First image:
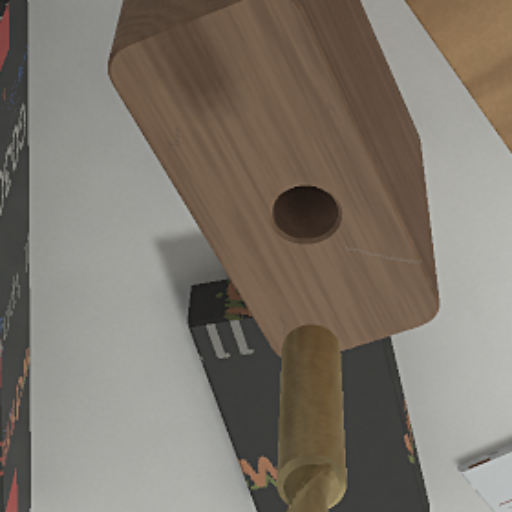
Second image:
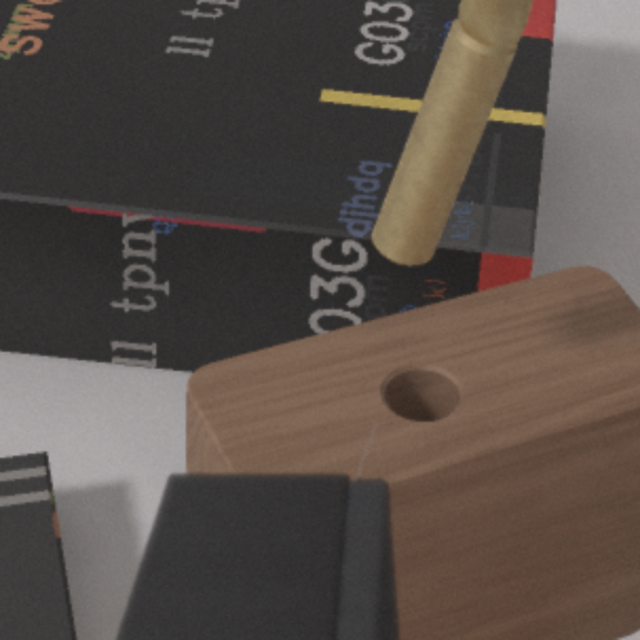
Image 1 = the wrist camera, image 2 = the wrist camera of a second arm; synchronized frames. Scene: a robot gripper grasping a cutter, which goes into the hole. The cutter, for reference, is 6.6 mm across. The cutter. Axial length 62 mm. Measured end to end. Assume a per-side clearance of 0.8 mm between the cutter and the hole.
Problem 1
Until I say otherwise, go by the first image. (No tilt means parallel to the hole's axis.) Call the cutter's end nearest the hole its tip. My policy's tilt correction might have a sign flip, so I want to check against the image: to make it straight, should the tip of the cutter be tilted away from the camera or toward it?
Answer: The tip should be tilted toward the camera.
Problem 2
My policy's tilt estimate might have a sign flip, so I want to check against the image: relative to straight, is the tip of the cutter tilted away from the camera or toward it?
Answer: The tip is tilted away from the camera.
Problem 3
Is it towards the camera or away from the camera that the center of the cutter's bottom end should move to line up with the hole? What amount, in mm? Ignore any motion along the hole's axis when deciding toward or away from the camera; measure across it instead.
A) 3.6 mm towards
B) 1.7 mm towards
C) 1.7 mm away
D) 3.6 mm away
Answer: A
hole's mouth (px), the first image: (305, 215)
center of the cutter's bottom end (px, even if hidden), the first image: (311, 347)
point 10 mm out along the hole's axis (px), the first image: (305, 265)
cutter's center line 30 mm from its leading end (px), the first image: (311, 501)
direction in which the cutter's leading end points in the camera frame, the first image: [0.00, -0.46, 0.89]
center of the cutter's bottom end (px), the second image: (401, 248)
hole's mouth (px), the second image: (422, 392)
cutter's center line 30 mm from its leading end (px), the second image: (494, 11)
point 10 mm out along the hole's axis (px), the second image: (428, 322)
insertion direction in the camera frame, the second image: [-0.09, 0.82, 0.56]
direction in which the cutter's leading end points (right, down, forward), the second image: [-0.33, 0.79, 0.52]
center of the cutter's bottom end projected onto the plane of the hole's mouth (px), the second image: (389, 396)
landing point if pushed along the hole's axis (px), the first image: (311, 237)
